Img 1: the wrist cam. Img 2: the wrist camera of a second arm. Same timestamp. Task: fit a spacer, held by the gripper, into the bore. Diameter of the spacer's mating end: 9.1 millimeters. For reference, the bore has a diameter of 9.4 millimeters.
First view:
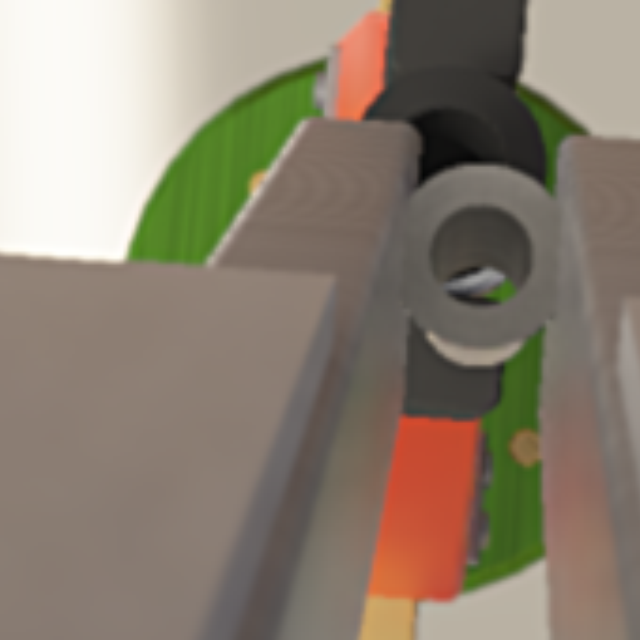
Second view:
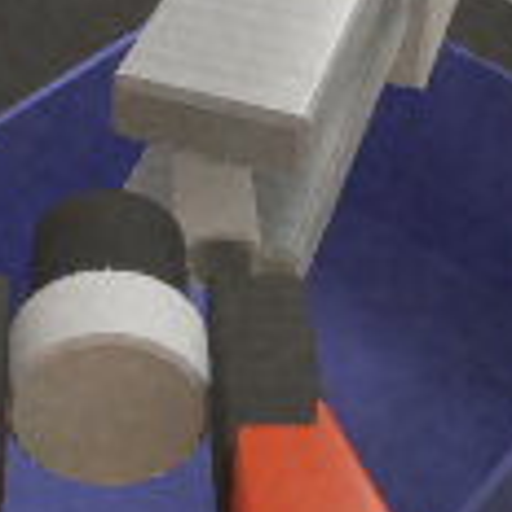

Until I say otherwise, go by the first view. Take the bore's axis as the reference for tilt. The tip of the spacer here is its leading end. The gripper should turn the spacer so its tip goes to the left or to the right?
So the tip goes to the left.
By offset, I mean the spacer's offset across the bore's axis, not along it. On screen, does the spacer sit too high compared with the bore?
No
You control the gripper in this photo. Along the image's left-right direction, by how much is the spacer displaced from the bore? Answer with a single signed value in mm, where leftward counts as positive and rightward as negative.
-2.2 mm
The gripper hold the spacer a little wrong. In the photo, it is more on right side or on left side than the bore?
Right side
